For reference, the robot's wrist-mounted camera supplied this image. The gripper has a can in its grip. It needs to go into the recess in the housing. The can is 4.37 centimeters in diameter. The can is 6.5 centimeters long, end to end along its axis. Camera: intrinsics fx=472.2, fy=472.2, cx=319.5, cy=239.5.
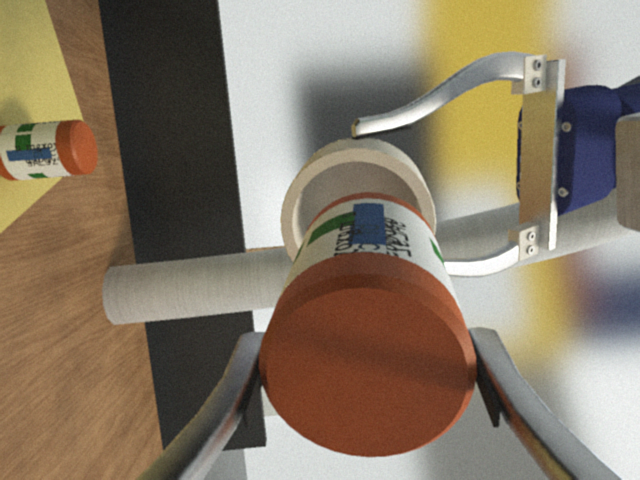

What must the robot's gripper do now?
Move the can 4.8 mm left. Then push it straight in.

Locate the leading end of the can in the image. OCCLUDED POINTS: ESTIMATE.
(368, 255)

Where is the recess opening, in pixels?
(356, 226)

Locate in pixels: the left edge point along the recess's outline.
(292, 222)

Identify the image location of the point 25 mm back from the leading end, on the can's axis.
(367, 289)

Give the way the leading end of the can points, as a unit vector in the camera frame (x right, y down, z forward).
[0.11, -0.34, 0.93]

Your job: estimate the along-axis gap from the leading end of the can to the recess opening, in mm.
26.7 mm

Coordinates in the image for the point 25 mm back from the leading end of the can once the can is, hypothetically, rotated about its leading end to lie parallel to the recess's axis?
(368, 288)

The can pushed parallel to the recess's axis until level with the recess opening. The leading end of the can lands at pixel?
(369, 229)
